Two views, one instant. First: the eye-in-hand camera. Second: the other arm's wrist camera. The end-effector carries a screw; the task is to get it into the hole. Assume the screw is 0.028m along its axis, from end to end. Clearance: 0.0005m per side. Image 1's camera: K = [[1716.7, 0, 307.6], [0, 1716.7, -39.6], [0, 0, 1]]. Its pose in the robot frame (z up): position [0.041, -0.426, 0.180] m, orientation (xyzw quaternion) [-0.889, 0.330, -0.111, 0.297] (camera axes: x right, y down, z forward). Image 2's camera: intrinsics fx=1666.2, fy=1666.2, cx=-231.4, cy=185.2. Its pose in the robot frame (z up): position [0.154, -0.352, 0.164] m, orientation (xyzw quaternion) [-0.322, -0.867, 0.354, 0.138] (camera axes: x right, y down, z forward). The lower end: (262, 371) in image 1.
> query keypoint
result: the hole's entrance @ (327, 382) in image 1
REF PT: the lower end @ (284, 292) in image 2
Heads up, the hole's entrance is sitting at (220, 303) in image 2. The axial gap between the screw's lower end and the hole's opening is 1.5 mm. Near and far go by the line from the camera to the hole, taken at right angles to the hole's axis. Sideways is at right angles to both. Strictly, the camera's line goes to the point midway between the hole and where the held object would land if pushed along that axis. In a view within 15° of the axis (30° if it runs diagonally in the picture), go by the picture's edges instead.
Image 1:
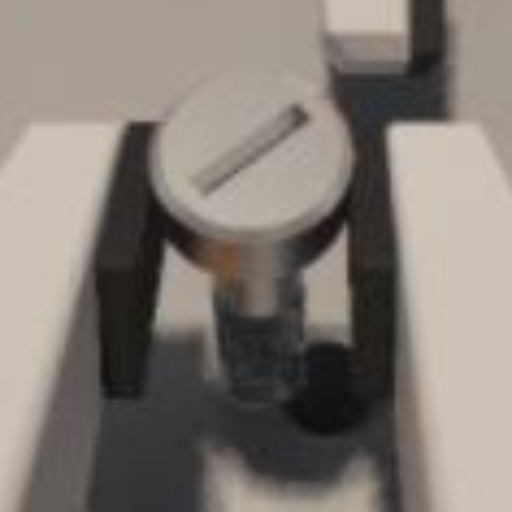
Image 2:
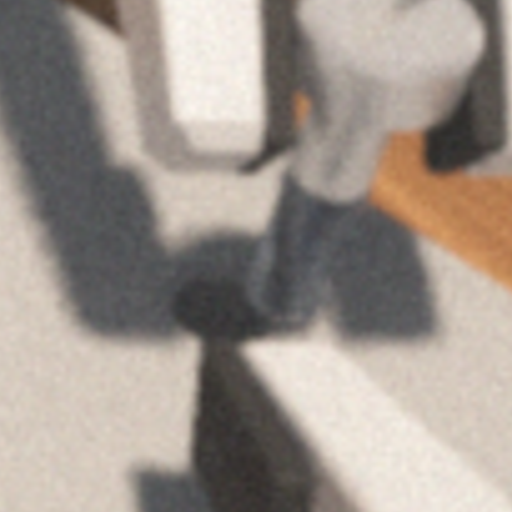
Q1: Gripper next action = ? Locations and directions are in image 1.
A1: Tilt the screw's upper end 2 deg toward the viewer, pivoting on its lower end. Shift the screw 4.5 mm to the right. Then slide it straight in.
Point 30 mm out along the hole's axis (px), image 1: (333, 161)
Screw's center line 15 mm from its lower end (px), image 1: (256, 263)
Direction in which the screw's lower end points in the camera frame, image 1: [0.00, 0.63, 0.78]
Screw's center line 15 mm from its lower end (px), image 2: (337, 155)
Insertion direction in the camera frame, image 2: [-0.01, 0.70, 0.71]
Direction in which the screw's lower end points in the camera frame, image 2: [-0.01, 0.68, 0.74]
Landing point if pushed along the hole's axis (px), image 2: (280, 305)
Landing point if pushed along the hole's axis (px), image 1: (262, 380)
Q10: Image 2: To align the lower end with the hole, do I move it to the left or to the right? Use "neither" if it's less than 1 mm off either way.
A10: Left
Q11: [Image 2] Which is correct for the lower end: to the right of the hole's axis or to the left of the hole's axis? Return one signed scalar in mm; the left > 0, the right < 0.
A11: -4.1
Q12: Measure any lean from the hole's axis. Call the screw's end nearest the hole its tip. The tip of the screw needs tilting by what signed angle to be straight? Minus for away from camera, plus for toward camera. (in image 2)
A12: +2°
